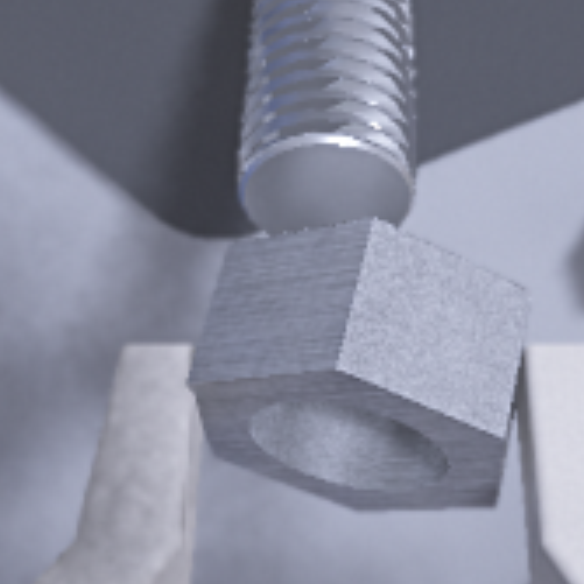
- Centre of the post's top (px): [327, 199]
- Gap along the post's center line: 7 mm
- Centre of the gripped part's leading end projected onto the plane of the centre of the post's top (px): [380, 242]

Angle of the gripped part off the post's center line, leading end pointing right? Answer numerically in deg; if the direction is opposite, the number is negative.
12

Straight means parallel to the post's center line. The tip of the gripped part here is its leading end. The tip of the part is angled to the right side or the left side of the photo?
It is angled to the right side.
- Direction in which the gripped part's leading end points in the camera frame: [0.21, -0.88, 0.43]
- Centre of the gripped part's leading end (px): [381, 308]
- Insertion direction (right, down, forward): [0.00, -0.84, 0.54]

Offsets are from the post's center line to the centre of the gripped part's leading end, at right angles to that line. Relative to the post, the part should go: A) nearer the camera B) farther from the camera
A

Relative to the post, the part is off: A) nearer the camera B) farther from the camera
B

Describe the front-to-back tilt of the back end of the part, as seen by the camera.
Leaning away from the camera
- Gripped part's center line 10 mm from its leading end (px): [357, 410]
